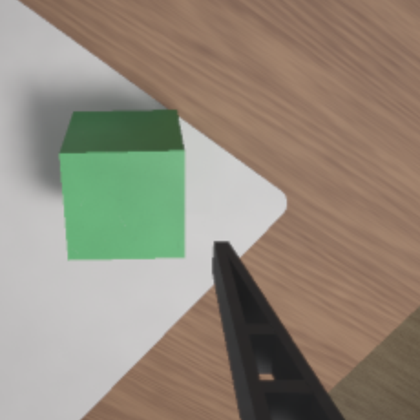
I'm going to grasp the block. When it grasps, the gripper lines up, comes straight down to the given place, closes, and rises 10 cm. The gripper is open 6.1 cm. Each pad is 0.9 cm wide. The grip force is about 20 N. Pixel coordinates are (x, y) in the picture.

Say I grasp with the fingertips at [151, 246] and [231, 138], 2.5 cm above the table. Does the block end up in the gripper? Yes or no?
No
